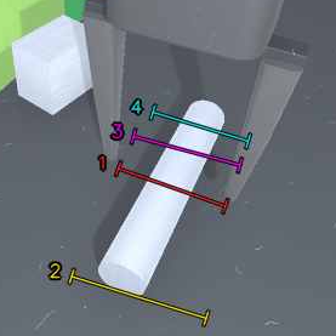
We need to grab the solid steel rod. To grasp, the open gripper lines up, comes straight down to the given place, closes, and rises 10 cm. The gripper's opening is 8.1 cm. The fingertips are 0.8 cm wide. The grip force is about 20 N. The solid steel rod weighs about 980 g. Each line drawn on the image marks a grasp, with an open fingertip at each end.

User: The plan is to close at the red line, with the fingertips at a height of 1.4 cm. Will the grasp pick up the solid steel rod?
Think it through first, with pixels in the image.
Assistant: Open fingertips: (118, 168) and (225, 206)
Way in: clear.
The fingers overlap it by 1.7 cm from their tips.
Width at the pads: 3.0 cm
Once gripped, the pads press on it head-on.
Weight: about 980 g
Center of mass: (170, 184), 0.1 cm horizontally from the middle of where it's gripped
The pads can hold that.
Answer: Yes.
